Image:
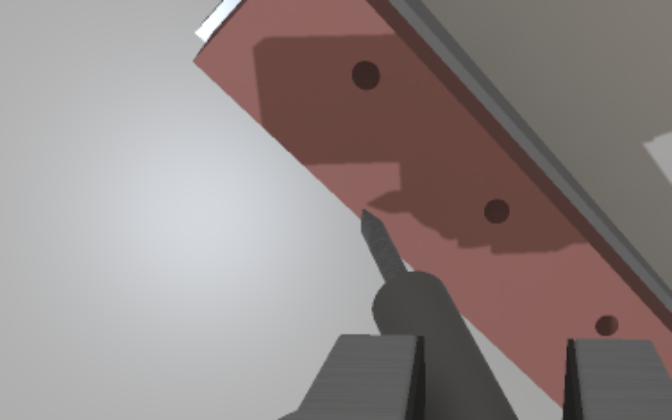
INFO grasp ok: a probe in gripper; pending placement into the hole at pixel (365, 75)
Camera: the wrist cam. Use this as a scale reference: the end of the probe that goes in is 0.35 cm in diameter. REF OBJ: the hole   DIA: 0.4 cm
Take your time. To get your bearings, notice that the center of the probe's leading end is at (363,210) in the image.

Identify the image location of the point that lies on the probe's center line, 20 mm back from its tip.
(399,283)

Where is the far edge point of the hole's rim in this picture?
(365,90)

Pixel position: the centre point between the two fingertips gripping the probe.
(494,412)

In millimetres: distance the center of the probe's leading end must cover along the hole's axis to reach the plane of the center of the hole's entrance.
Hard to tell when looking along the axis: about 0 to 9 mm. A side view would help.

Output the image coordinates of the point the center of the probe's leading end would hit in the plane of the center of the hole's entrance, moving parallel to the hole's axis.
(363,206)

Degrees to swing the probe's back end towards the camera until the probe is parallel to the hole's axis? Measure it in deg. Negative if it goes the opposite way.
7

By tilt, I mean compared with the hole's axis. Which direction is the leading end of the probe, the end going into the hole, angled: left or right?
left

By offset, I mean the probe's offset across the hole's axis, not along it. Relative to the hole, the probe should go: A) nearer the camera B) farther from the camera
A
